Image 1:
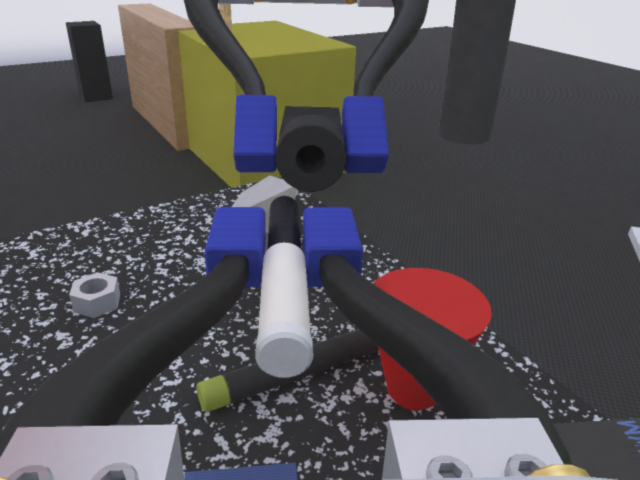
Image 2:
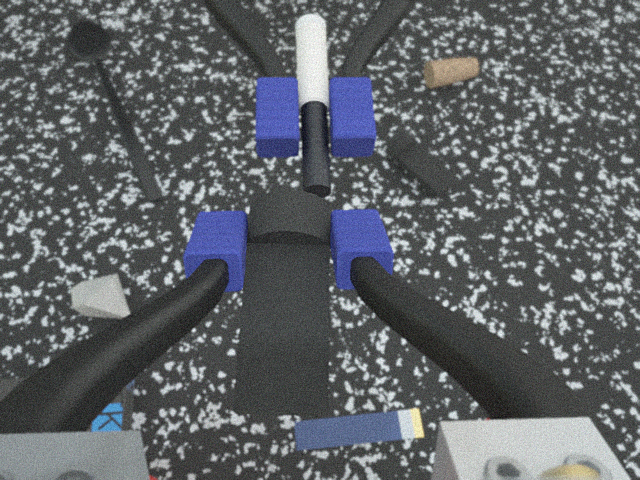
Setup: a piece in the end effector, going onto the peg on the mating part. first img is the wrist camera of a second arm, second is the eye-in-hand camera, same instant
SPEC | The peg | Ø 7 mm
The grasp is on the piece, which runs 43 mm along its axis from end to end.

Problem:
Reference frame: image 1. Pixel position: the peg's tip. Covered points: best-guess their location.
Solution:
(284, 209)

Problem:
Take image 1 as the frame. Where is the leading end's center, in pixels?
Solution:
(310, 159)

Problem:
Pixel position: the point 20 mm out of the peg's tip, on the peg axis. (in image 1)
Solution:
(284, 179)

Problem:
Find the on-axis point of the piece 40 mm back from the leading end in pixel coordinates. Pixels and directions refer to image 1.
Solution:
(311, 117)

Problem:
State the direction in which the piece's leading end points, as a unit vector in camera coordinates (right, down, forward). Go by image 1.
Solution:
[-0.01, 0.47, -0.88]

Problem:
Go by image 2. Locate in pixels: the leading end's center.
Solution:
(290, 209)

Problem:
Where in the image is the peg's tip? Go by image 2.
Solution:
(317, 192)

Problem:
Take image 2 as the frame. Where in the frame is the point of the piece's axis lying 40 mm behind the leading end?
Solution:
(281, 397)

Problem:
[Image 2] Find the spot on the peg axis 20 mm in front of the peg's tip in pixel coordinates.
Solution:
(320, 268)

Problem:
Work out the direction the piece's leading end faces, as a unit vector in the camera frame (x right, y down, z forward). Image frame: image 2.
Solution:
[0.02, -0.90, 0.43]

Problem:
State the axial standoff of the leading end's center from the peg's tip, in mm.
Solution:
10 mm

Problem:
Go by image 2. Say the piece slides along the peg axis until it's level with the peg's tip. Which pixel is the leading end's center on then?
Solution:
(289, 171)

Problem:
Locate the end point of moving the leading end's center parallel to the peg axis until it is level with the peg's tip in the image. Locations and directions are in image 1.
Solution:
(312, 172)

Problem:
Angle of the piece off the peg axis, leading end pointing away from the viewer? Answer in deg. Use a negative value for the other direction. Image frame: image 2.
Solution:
1

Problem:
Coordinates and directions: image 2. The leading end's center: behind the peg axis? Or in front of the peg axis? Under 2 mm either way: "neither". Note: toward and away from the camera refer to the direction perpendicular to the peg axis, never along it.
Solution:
In front

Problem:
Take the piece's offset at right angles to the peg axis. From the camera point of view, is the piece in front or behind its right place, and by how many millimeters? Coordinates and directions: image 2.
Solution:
In front, 9 mm

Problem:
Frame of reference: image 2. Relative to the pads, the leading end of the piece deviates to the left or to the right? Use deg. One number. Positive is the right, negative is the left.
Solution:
3

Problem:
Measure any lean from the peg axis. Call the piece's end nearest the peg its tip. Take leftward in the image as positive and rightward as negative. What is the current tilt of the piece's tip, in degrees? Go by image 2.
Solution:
-3°

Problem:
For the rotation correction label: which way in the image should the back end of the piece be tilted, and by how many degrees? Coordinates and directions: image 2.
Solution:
Right, 3°

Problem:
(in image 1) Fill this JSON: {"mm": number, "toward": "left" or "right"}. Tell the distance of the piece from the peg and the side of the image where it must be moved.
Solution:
{"mm": 7, "toward": "left"}

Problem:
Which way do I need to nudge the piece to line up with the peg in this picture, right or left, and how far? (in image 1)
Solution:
Left, 7 mm
